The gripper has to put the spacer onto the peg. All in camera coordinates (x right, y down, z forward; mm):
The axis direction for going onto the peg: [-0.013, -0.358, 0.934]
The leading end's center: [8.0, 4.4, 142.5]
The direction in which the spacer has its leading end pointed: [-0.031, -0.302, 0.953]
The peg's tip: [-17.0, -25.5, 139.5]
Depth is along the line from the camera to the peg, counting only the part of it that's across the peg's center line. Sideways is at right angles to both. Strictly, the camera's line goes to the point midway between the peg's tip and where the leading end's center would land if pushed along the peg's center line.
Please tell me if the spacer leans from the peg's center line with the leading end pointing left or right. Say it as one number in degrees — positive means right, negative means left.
-1
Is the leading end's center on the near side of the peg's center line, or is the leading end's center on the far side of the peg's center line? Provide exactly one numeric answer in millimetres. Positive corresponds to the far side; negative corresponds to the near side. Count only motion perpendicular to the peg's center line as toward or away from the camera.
27
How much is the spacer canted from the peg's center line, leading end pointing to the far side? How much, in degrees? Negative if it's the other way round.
3
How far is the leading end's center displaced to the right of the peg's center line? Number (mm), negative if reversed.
27
